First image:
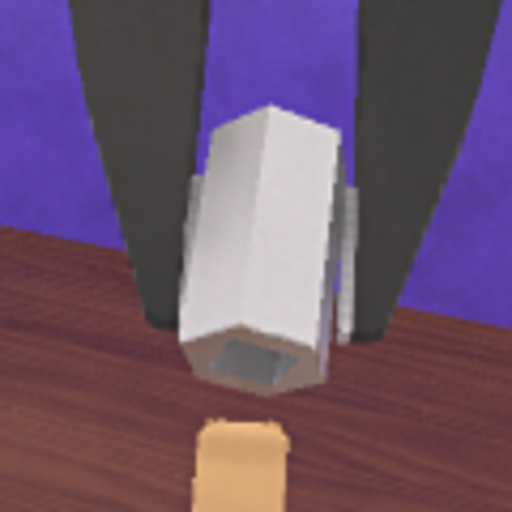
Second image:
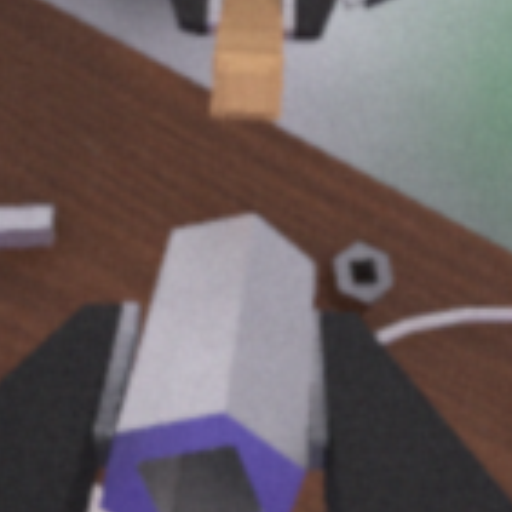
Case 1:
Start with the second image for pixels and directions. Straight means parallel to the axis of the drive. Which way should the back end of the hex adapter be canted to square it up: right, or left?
It should be canted right.
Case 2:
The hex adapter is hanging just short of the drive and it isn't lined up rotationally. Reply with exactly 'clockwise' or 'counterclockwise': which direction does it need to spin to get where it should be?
clockwise
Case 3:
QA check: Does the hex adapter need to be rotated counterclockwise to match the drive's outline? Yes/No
No
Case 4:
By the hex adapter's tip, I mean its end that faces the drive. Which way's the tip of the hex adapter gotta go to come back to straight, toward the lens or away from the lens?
Away
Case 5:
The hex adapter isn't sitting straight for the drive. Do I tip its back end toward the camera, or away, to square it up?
Toward
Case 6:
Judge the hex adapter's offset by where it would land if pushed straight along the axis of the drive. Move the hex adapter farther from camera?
No
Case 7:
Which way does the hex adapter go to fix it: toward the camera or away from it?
Toward the camera, 19 mm.
